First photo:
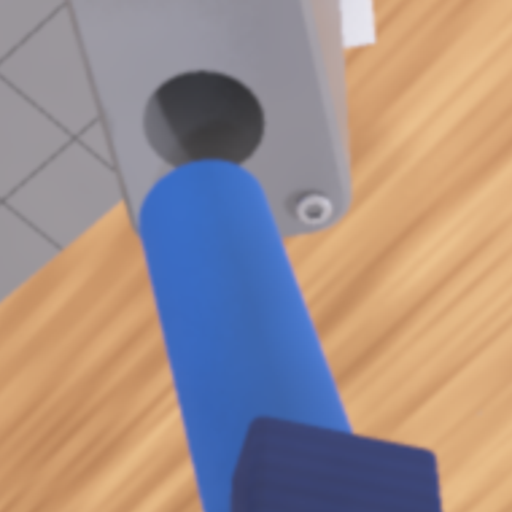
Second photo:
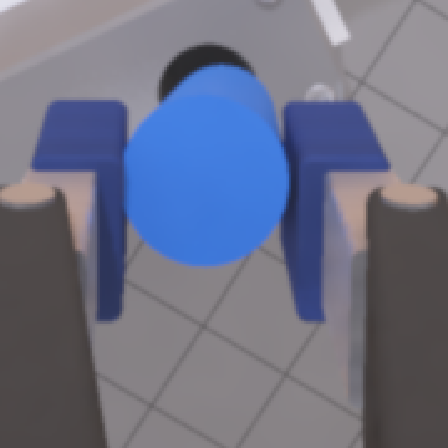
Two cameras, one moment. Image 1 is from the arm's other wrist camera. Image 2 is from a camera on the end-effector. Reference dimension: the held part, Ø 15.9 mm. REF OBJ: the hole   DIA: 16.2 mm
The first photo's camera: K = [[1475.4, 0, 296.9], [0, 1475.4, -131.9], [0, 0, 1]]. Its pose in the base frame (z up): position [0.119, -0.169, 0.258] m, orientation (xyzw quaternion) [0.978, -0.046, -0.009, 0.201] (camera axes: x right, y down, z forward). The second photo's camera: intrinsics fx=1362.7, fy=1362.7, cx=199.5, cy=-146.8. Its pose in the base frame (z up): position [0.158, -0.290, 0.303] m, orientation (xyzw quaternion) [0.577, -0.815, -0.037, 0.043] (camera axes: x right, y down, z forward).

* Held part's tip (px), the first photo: (203, 215)
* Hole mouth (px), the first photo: (203, 123)
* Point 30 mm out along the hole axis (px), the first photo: (188, 268)
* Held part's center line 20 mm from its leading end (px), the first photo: (234, 322)
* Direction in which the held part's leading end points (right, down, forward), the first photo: [-0.23, -0.37, 0.90]
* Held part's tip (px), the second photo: (221, 120)
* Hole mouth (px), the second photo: (208, 93)
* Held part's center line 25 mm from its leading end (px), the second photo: (217, 135)
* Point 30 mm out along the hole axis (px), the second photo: (216, 155)
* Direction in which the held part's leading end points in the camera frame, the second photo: [0.04, 0.11, 0.99]
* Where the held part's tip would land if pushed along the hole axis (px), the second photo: (217, 85)
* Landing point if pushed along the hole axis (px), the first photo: (210, 133)
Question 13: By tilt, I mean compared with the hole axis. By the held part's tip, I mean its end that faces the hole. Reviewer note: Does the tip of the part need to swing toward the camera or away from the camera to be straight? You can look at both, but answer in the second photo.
The tip needs to swing 13° toward the camera.
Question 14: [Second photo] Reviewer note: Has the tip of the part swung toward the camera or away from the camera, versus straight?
The tip has swung 13° away from the camera.
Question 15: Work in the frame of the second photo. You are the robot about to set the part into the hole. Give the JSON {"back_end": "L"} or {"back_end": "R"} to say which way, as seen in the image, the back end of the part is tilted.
{"back_end": "L"}
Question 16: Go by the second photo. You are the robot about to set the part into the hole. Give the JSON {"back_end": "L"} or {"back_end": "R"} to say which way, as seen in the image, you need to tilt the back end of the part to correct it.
{"back_end": "R"}
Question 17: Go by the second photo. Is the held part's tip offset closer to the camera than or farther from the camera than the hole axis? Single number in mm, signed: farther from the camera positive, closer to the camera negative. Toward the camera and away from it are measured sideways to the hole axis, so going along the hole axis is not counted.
-1
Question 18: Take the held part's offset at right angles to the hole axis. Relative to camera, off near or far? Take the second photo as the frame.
Near
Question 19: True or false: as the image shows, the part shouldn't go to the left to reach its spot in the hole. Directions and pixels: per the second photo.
False
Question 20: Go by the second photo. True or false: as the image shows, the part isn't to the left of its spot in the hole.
True
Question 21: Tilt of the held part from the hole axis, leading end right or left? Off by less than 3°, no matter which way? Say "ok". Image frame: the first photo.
Left
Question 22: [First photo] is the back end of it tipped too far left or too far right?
right
